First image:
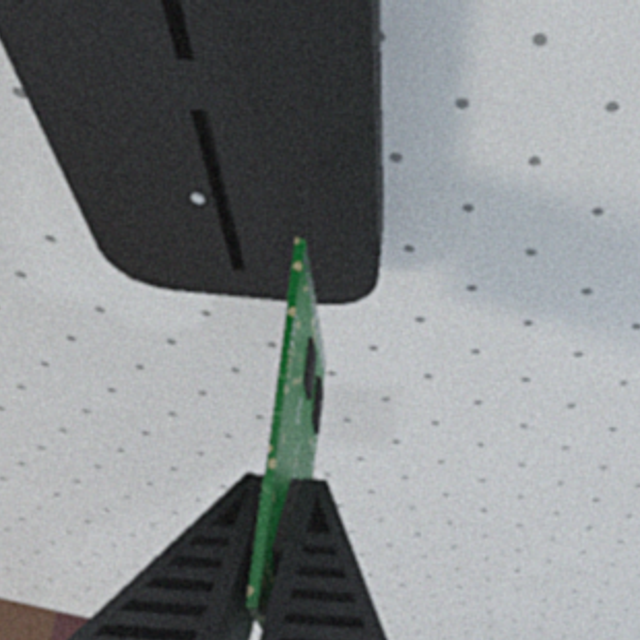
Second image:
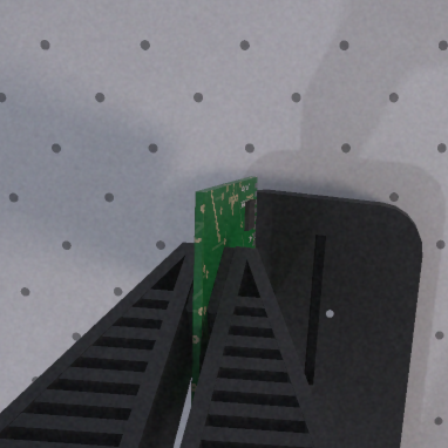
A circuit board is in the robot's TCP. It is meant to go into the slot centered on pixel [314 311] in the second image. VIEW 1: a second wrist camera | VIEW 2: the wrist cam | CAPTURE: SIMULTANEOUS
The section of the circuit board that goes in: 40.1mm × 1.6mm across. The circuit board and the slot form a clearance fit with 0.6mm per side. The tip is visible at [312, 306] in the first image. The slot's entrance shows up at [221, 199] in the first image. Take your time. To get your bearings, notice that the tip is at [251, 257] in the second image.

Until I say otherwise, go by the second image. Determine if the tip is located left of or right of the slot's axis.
left

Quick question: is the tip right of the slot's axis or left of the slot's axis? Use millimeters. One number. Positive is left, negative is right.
14.6

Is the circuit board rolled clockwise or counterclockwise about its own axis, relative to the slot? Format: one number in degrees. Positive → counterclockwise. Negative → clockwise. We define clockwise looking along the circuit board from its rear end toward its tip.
1

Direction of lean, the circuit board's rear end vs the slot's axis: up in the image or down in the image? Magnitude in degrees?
0 degrees

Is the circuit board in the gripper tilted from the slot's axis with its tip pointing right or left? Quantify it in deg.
left, 1 degree

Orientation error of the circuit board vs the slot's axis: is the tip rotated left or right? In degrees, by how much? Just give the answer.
left, 1 degree

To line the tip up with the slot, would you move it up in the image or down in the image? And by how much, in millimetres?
down, 16.0 mm

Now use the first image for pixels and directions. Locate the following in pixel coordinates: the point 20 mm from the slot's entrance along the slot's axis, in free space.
[207, 295]

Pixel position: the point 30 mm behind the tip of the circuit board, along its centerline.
[295, 446]

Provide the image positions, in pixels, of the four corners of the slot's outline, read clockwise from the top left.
[189, 108], [207, 110], [246, 271], [232, 270]

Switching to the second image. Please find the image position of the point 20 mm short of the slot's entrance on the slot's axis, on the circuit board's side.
[307, 327]

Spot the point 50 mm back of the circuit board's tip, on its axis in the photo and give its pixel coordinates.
[215, 291]

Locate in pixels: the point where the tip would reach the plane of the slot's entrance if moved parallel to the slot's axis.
[257, 252]

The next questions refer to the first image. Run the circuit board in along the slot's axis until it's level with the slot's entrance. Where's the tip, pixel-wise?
[318, 258]
